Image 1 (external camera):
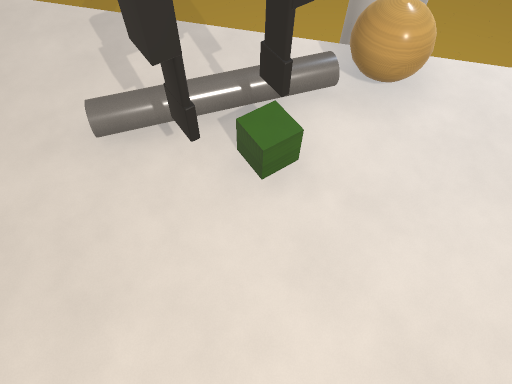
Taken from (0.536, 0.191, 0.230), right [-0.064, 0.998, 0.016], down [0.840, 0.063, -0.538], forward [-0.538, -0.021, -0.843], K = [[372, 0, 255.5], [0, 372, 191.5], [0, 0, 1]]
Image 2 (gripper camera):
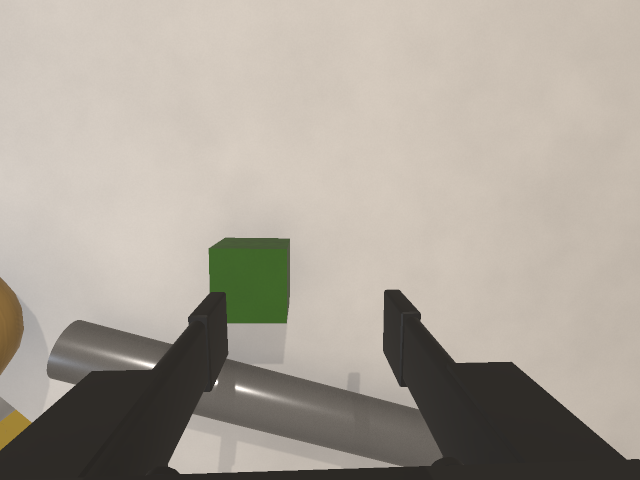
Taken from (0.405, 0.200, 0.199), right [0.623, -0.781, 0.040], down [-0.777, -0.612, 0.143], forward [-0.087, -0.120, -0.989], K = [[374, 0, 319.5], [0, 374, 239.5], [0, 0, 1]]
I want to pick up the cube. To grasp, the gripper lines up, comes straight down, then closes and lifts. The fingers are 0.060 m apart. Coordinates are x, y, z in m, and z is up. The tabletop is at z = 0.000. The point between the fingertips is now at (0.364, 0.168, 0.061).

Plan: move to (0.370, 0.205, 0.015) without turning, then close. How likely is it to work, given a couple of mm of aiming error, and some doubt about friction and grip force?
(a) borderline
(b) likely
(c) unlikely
b
